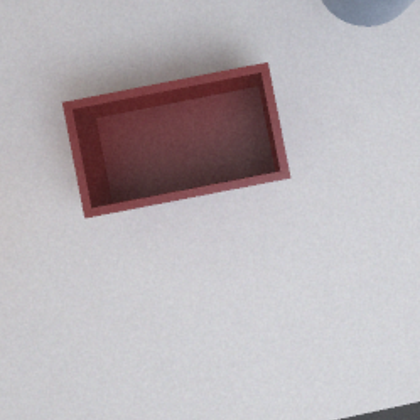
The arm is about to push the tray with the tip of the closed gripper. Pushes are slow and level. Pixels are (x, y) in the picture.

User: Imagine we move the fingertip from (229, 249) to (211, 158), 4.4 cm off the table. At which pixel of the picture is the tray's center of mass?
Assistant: (182, 143)

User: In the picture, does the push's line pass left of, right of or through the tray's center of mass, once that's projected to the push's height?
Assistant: Right of it

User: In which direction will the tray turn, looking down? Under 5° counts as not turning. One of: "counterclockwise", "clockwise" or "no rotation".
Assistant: counterclockwise
